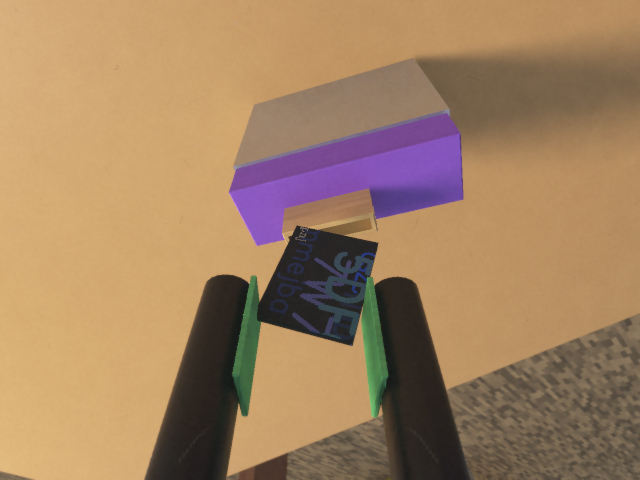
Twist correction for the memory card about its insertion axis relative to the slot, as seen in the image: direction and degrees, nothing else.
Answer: counterclockwise 17°
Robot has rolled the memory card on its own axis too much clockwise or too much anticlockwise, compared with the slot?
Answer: clockwise
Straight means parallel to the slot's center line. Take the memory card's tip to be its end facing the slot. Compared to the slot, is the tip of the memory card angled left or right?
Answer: Right.
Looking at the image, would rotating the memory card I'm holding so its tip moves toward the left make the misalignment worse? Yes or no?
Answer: No
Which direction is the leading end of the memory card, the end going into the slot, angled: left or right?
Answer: right
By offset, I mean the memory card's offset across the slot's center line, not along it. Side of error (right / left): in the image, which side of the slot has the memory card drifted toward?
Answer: Right
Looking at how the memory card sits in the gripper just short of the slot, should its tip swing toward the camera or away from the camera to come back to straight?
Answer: Its tip should swing 5° away from the camera.
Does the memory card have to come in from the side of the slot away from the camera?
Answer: No
